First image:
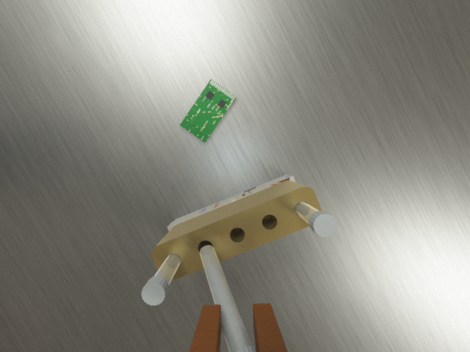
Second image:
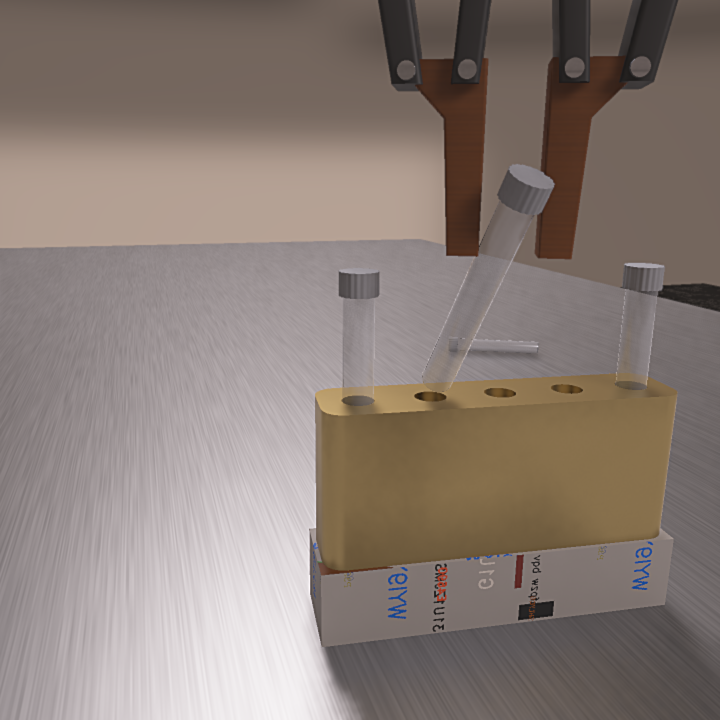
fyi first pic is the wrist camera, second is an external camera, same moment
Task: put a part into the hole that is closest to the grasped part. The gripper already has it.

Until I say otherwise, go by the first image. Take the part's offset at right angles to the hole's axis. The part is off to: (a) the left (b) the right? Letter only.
b
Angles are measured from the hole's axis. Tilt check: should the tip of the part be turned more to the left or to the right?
right
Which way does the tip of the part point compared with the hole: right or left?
Left
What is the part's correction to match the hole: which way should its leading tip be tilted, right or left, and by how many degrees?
Right, 25 degrees
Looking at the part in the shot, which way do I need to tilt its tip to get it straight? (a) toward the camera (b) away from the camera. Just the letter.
b
